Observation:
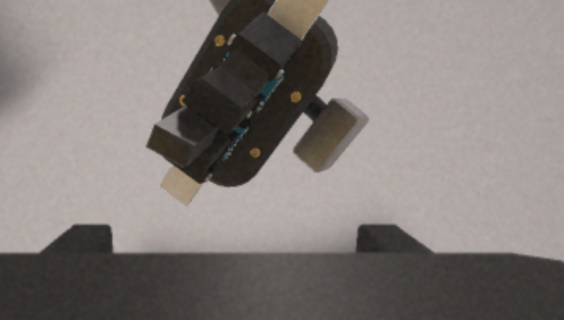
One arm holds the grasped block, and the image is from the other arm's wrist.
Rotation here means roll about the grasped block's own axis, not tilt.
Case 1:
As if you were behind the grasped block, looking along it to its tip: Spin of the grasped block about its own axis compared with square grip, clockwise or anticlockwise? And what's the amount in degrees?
8 degrees clockwise
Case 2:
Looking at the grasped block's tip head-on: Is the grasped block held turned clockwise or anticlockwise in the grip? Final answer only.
anticlockwise
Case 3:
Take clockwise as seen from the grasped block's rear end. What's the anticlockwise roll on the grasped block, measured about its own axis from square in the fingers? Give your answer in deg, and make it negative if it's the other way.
-8
